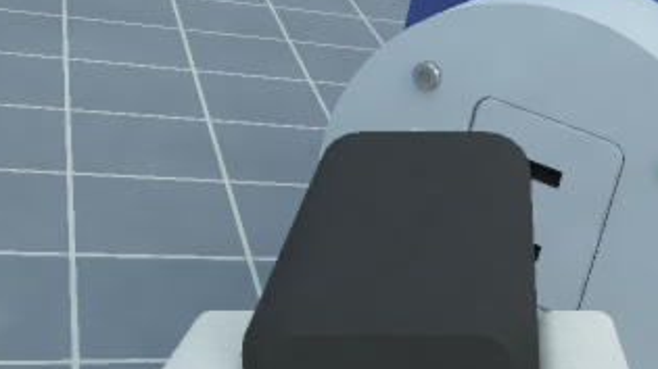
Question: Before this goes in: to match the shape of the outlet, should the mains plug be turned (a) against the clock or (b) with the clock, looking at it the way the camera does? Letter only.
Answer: b
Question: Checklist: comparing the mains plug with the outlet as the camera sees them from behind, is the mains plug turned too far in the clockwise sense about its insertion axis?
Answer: No
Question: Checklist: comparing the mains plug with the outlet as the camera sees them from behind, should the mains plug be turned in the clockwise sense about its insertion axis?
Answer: Yes
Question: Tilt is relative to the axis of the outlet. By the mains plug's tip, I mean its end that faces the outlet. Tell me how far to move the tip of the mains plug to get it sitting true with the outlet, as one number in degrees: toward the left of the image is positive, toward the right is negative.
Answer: -20°
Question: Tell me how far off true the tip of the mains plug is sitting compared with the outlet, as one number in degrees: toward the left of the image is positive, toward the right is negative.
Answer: 20°
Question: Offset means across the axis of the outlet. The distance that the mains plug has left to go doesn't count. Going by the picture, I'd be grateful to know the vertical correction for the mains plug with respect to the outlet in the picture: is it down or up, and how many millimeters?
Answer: Down, 7.9 mm
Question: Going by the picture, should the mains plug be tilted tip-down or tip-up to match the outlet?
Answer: tip-down
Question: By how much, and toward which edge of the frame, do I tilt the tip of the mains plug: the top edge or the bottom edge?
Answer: 4° toward the bottom edge
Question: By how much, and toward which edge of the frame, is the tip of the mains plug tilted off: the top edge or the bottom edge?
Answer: 4° toward the top edge
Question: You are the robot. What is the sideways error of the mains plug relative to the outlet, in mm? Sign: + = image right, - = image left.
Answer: -10.6 mm
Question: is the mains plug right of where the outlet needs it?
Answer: no
